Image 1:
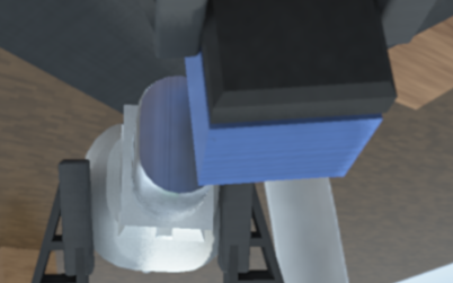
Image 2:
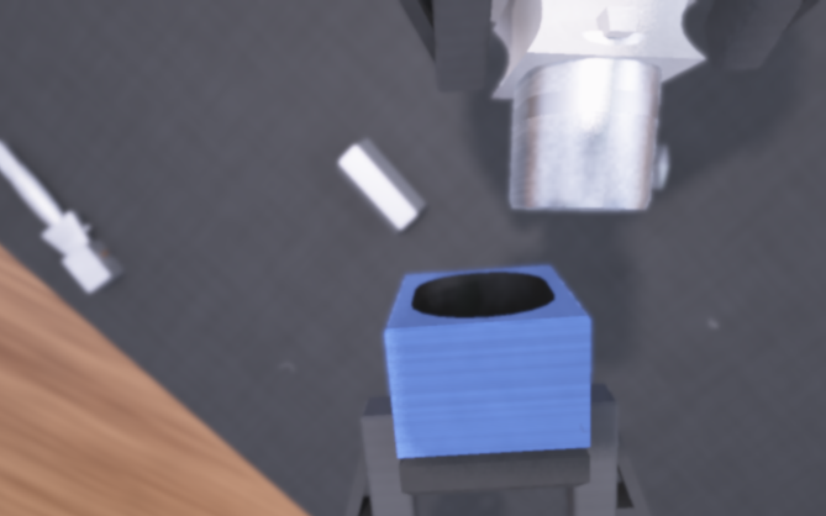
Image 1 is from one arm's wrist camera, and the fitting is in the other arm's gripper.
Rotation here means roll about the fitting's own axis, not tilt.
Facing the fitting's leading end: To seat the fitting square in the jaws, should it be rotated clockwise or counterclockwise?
Counterclockwise
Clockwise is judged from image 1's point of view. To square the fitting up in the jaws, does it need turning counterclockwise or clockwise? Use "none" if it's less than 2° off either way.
Counterclockwise
